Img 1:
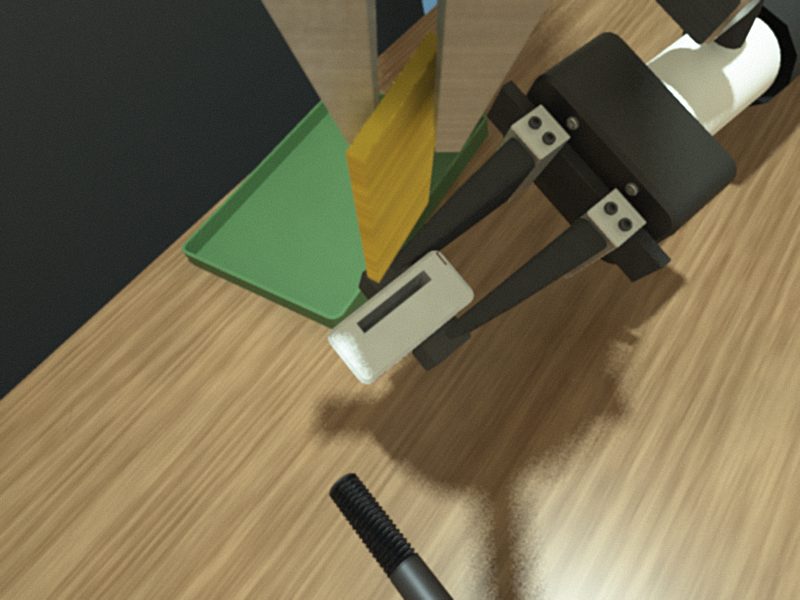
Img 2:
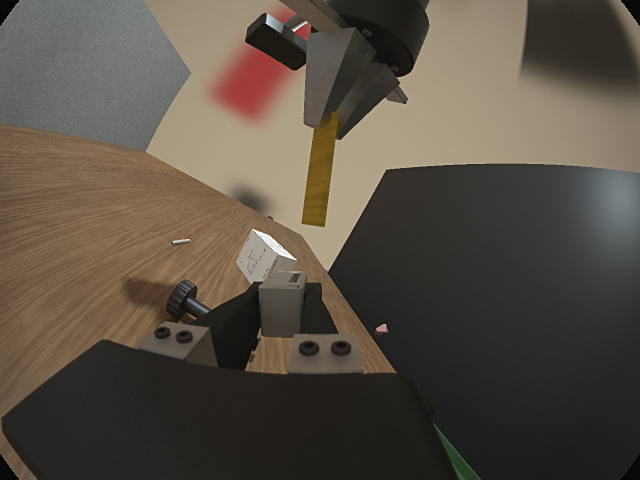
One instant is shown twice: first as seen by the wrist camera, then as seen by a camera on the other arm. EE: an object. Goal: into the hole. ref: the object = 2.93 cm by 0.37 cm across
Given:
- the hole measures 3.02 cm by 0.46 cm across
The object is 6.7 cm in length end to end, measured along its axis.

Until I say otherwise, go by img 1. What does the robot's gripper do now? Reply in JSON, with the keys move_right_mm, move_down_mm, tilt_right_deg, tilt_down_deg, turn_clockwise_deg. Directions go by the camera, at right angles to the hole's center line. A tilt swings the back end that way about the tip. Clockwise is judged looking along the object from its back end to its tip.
{"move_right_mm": -0.3, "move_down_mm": 13.7, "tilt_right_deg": 2, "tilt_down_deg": 7, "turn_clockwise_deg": 21}
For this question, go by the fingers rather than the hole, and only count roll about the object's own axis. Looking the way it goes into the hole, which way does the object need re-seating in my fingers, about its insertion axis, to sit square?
Counterclockwise
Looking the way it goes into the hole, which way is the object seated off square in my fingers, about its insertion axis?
Clockwise
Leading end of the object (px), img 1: [398, 239]
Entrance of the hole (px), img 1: [394, 301]
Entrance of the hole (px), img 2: [294, 277]
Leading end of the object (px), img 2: [311, 225]
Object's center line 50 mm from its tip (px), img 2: [322, 138]
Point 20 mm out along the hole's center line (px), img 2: [294, 244]
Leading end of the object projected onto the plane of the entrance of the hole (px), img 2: [312, 280]
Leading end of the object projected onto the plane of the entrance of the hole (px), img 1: [395, 262]
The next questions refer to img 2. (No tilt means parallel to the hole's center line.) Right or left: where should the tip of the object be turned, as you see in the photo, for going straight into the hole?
right
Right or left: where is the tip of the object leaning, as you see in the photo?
left
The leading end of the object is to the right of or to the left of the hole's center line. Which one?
Right
